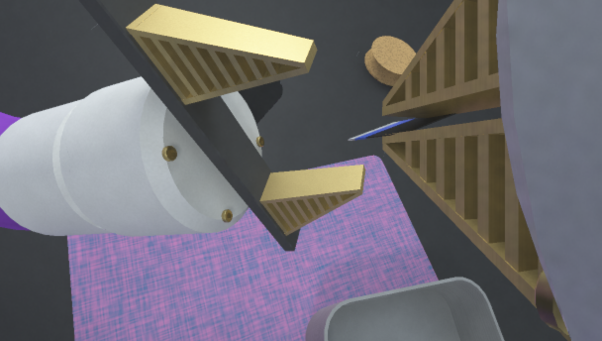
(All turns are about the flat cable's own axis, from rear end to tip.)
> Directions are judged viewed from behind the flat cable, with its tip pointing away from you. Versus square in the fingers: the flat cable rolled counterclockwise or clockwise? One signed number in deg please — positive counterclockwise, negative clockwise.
20
